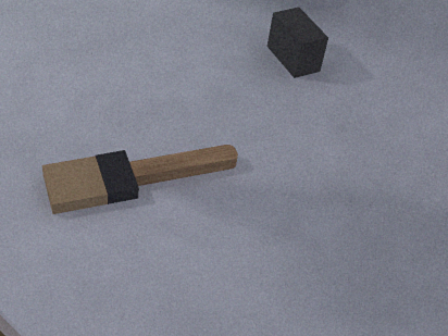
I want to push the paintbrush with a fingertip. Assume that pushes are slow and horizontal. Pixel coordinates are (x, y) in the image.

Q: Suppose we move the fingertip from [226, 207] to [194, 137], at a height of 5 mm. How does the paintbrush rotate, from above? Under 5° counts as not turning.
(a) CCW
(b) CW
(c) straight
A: a

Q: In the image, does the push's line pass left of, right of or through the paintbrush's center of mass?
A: Right of it

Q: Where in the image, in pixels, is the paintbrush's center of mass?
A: [126, 174]

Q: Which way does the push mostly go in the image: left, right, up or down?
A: up
